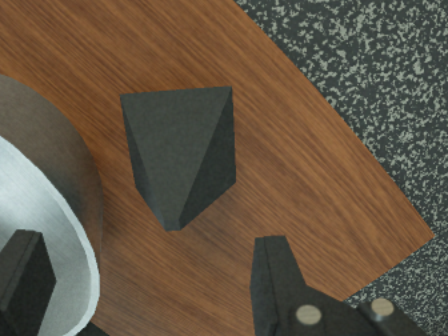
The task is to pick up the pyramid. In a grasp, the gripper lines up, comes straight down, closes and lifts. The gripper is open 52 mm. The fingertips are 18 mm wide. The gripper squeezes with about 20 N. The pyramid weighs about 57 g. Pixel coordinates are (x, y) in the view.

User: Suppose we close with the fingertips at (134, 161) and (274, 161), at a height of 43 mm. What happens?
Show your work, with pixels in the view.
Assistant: Way in: clear.
The fingers overlap it by 16 mm from their tips.
Width at the pads: 19 mm
Once gripped, the pads press on it about 20° from head-on.
Weight: about 57 g
Center of mass: (178, 158), 7 mm horizontally from the middle of where it's gripped
The pads can hold that.
Answer: It's held firmly, and lifts cleanly.
